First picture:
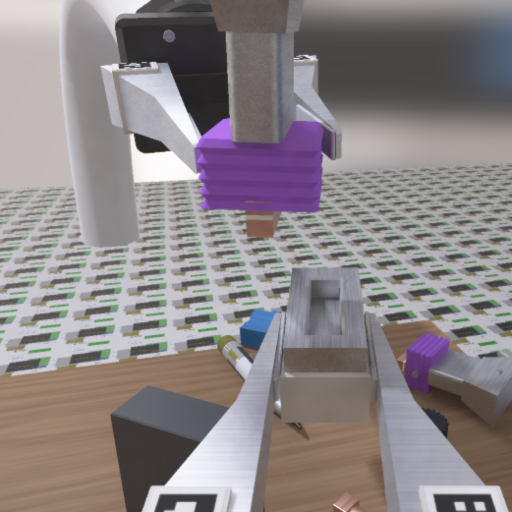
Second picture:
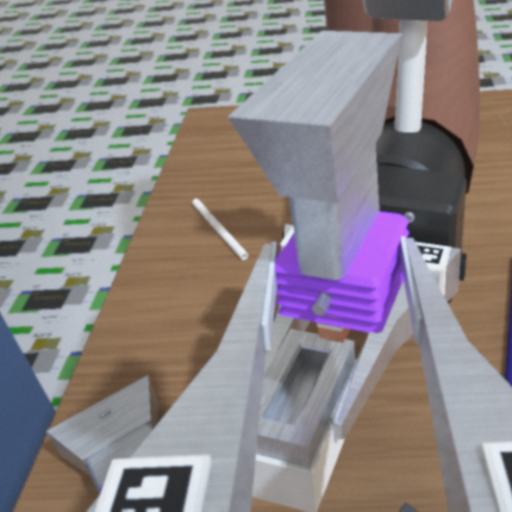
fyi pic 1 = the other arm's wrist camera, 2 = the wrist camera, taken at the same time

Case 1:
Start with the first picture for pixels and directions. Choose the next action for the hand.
Tilt the held insert's rear end 4° towards the camera, pivoting on its tip. Move the held insert 0.0177 m right and 0.0025 m away from the camera. Then push it straight in.
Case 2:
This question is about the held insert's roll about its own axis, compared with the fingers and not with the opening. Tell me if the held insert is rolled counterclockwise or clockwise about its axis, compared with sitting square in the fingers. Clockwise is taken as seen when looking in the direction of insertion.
Clockwise
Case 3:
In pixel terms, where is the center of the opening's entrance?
[325, 303]
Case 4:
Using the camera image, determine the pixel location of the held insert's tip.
[267, 219]
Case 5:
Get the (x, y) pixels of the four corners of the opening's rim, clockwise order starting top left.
[311, 277], [339, 277], [342, 332], [308, 332]
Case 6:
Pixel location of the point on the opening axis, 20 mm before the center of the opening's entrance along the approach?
[325, 250]
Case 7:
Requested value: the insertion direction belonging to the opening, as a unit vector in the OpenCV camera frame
[0.00, 0.87, 0.49]
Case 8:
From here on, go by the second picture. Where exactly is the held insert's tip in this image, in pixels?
[348, 307]
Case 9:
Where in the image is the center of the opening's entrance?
[298, 381]
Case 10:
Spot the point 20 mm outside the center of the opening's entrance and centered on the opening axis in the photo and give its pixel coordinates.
[294, 335]
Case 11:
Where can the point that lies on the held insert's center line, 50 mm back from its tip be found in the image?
[334, 168]
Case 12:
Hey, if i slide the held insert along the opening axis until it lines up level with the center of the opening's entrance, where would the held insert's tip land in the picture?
[350, 384]
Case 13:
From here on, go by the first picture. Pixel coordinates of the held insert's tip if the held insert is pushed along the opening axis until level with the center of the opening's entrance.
[272, 308]
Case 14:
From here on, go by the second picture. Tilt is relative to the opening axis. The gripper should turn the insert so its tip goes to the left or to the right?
So the tip goes to the left.
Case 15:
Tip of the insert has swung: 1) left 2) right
2
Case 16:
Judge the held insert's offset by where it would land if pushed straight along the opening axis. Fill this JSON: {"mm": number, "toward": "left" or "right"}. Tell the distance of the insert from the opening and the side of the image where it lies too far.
{"mm": 17.6, "toward": "right"}
